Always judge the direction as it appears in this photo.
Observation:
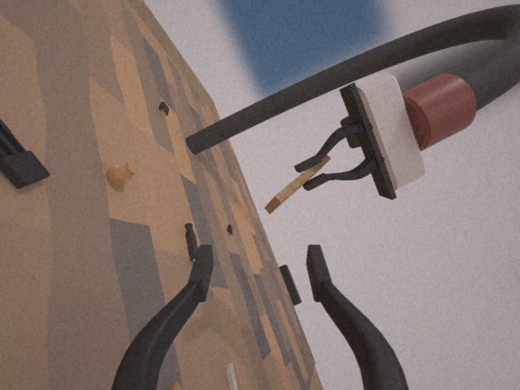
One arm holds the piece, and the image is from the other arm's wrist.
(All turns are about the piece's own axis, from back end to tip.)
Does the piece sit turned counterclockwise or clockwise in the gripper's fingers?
Counterclockwise
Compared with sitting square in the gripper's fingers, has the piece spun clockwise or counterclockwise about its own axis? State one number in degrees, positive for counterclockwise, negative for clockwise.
25.9
